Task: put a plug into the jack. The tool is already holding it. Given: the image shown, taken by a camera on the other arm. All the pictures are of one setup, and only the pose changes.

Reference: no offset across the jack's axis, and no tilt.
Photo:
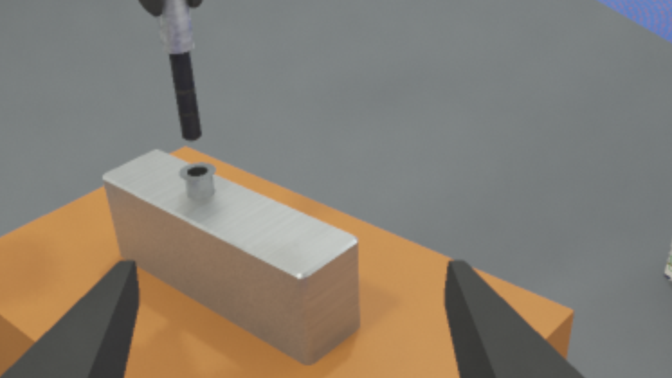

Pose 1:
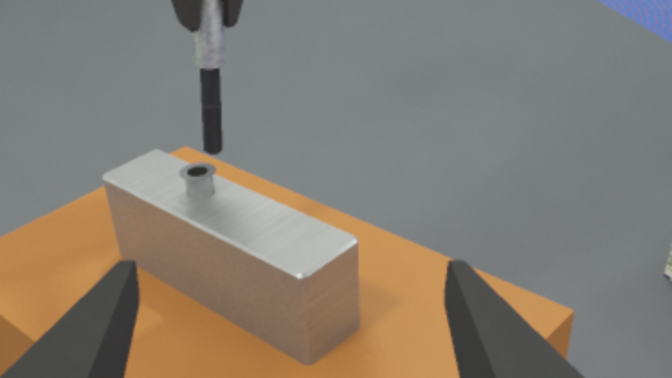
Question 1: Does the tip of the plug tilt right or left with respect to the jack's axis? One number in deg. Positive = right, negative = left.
-5
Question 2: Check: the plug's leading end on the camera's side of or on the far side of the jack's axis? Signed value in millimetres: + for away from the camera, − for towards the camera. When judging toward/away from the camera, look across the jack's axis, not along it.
5.5
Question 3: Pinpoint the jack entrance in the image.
(197, 171)
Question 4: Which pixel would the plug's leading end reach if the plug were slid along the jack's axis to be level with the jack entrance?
(214, 161)

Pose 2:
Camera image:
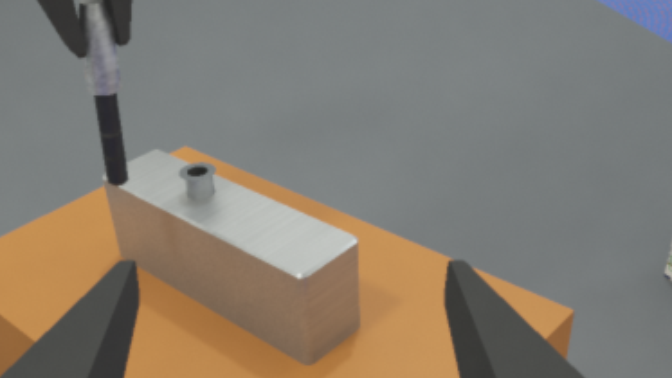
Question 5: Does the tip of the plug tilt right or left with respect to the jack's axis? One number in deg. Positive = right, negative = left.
-3
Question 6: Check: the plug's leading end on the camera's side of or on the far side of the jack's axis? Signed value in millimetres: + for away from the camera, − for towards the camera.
-16.1
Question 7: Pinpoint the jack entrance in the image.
(197, 171)
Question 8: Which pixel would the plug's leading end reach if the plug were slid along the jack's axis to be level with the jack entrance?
(124, 208)

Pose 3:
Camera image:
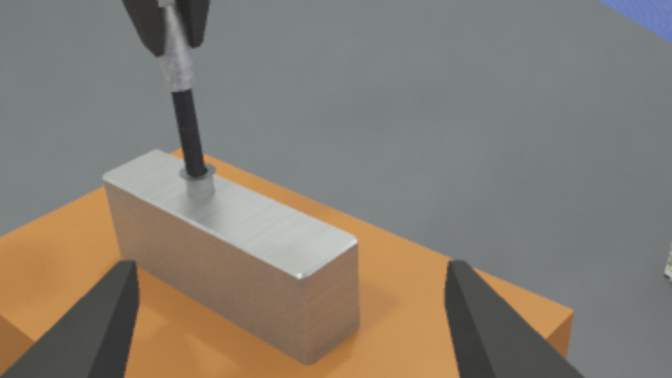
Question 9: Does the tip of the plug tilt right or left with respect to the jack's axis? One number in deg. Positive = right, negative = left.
1
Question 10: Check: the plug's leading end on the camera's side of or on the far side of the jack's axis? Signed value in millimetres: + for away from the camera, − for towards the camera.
-3.7
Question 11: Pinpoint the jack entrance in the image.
(197, 171)
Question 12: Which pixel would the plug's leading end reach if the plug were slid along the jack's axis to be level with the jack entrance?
(196, 177)

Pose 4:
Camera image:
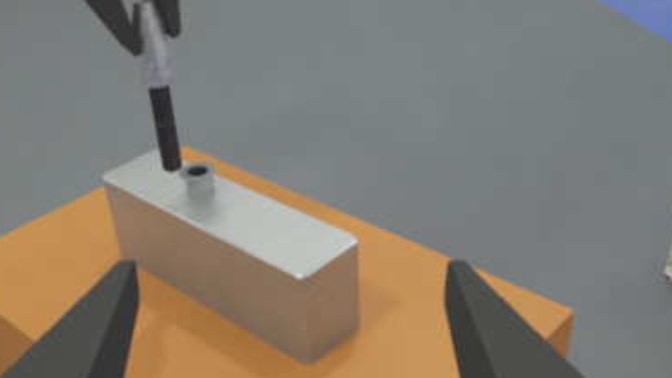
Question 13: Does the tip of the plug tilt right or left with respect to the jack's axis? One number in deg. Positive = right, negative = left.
0
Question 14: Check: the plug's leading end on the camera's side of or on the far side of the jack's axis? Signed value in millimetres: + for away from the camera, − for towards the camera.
-2.8
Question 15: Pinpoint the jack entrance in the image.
(197, 171)
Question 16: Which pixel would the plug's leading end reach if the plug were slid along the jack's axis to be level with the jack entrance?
(174, 179)

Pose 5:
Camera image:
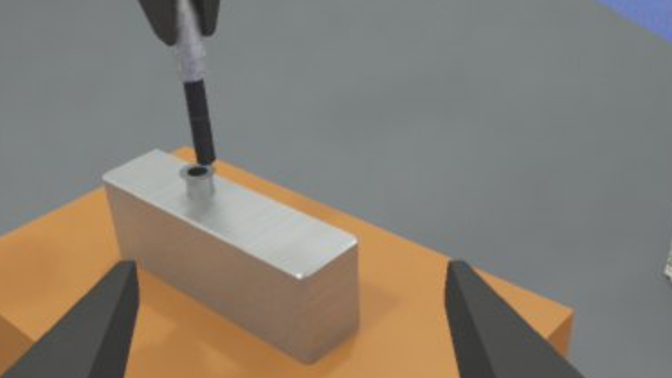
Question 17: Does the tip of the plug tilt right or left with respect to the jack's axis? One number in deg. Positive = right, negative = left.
1
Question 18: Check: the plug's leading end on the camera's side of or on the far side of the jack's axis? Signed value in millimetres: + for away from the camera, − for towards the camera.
-3.2
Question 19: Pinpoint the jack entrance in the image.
(197, 171)
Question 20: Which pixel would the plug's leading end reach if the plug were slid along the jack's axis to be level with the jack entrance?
(208, 174)

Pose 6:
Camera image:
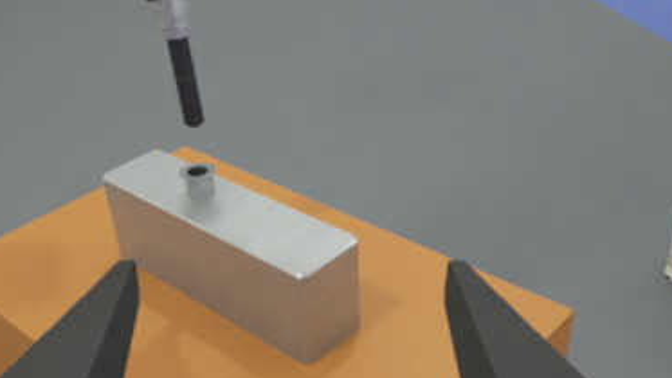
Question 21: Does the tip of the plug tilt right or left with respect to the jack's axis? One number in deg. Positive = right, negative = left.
3
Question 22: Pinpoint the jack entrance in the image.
(197, 171)
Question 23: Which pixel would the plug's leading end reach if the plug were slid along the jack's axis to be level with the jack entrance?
(201, 170)

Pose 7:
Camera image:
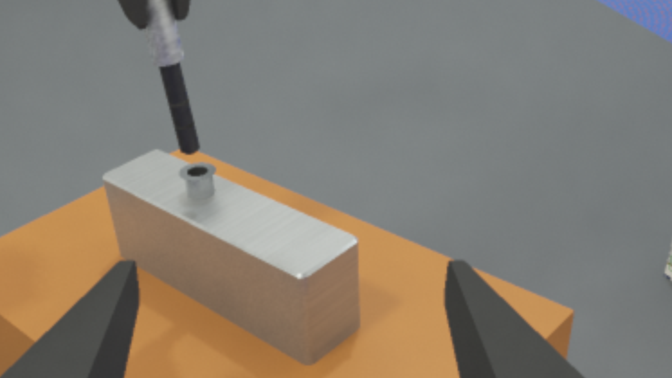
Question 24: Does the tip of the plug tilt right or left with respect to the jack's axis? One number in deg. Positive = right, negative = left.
5
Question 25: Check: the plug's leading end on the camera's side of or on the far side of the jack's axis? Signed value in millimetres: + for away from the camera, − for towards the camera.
-6.9
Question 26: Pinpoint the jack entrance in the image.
(197, 171)
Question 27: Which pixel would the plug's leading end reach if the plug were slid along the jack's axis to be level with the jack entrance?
(195, 182)
